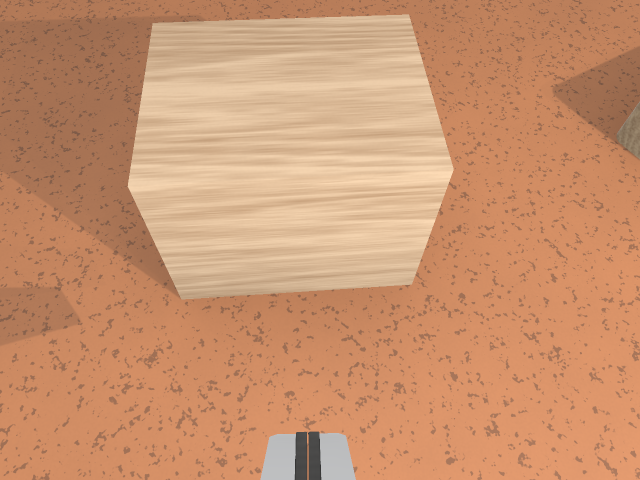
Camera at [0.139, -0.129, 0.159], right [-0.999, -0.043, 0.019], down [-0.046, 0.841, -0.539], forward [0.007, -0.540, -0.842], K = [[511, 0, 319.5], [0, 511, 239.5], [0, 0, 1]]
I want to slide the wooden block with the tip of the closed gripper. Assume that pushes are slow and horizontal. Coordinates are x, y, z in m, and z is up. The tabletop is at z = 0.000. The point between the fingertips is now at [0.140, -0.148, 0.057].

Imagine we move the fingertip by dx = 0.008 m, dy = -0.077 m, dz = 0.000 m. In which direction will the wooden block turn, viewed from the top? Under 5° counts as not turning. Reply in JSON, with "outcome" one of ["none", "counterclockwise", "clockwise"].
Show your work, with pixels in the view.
The push goes from [307, 447] to [293, 142].
In the view, it goes mostly up.
The center of mass is at [290, 162]. Projected to the push's height, it's at [288, 99].
The push's line passes through the center of mass.
Pushing up, through the center of mass, slides it with almost no turn.
Answer: {"outcome": "none"}
